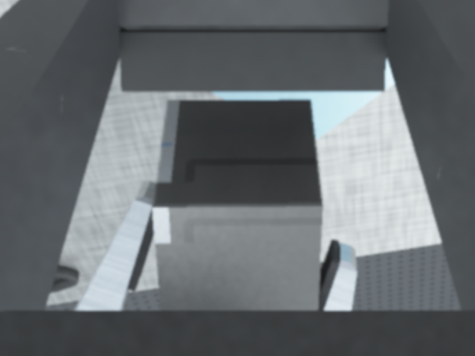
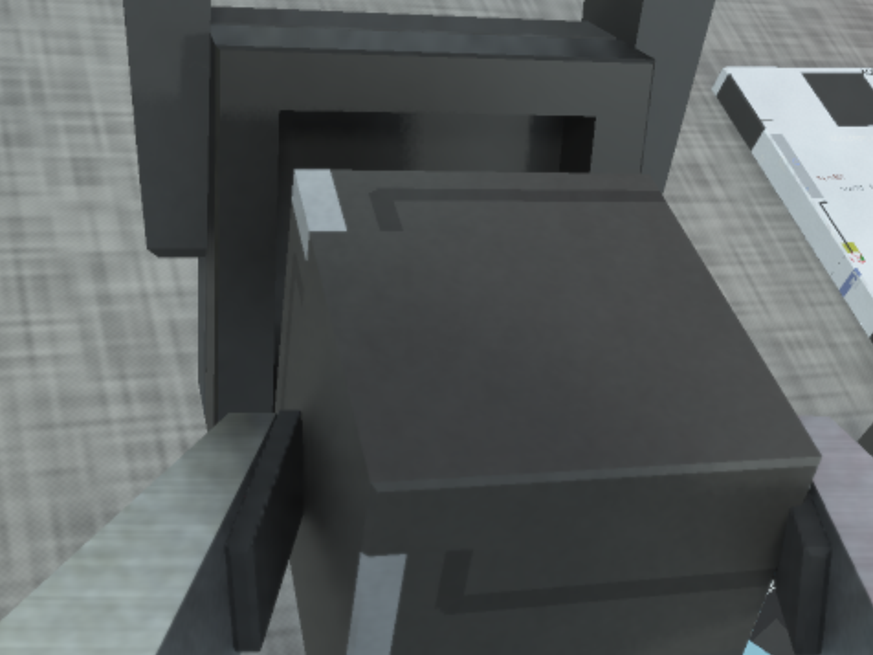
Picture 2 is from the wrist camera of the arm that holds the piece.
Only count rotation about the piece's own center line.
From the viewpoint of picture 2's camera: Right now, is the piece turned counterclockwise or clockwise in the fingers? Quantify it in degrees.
Clockwise, 10°
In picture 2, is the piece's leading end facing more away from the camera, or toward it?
Away
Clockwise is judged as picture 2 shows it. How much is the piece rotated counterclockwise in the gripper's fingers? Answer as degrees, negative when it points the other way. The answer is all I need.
-10
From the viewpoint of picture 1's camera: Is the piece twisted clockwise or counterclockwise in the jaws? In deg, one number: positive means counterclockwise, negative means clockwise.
10
